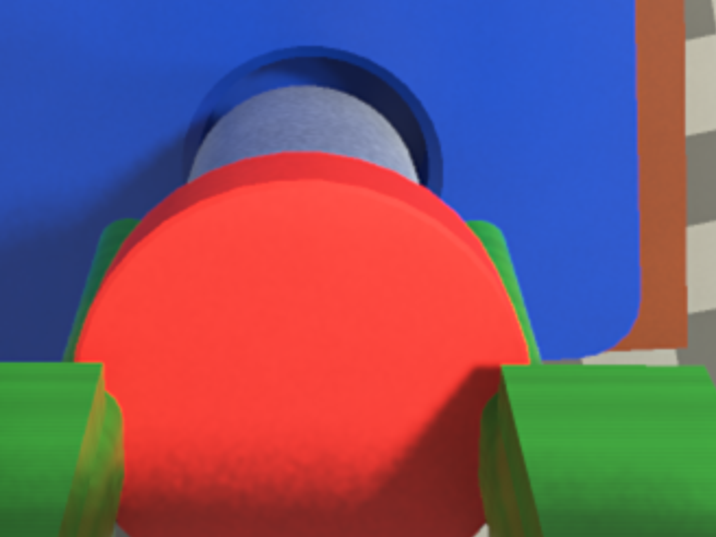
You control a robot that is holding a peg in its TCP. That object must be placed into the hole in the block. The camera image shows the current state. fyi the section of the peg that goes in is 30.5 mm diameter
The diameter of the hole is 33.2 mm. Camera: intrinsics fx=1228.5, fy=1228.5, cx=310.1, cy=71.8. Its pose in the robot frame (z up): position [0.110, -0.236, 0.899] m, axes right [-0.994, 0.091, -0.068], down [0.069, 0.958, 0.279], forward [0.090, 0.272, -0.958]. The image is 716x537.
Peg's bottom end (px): (303, 198)
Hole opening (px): (311, 172)
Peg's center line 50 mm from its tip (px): (302, 355)
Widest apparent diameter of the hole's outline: 234 px
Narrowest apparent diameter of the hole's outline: 217 px
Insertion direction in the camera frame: [0.07, -0.28, 0.96]
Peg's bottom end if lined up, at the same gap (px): (306, 202)
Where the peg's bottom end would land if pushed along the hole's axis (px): (308, 168)
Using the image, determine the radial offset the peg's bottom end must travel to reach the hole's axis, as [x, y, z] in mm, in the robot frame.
[-0.4, 0.6, 0.0]
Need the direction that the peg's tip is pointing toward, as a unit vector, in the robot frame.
[0.08, 0.08, -0.99]
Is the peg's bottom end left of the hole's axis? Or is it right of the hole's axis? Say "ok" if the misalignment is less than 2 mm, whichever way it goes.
ok
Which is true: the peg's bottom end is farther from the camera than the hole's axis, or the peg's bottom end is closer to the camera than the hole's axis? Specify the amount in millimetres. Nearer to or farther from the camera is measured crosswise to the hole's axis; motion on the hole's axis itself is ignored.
Closer, 0.5 mm
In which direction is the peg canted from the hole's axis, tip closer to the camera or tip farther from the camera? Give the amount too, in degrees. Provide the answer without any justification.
Farther, 6°
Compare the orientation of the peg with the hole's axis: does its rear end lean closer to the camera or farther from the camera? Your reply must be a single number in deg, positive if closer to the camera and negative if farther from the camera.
+6
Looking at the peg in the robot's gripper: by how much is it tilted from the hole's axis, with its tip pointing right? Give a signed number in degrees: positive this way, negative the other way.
-3
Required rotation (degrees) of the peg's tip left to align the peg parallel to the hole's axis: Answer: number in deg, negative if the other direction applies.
-3
